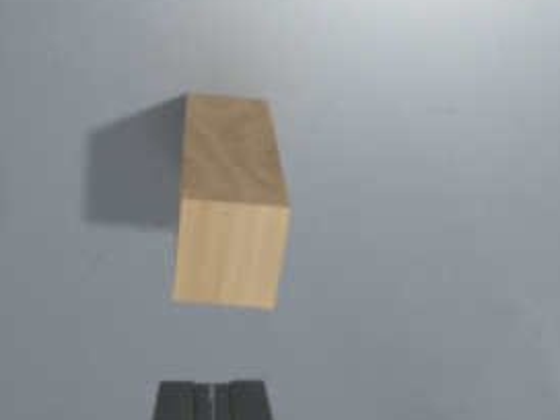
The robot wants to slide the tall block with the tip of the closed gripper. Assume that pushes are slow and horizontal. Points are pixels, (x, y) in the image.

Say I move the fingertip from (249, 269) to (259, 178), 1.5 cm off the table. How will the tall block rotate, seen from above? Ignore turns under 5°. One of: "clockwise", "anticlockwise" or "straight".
anticlockwise
